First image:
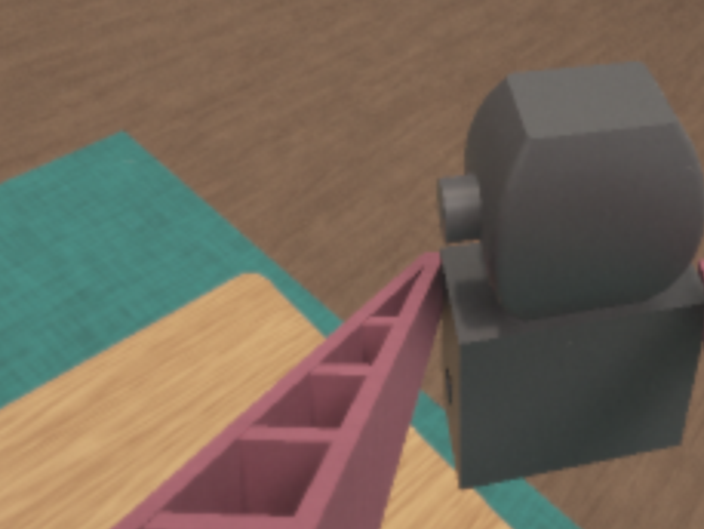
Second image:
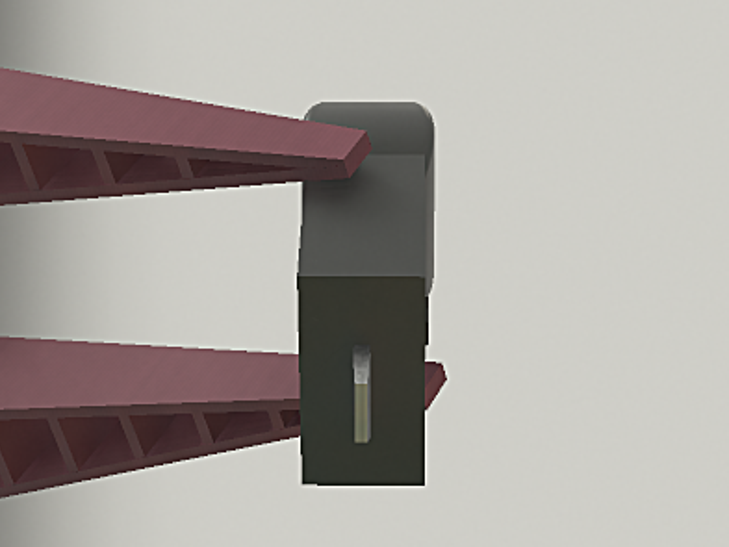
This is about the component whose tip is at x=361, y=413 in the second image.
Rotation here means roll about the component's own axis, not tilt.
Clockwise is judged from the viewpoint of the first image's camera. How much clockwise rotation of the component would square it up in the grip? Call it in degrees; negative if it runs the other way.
16
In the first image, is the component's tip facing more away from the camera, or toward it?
Away
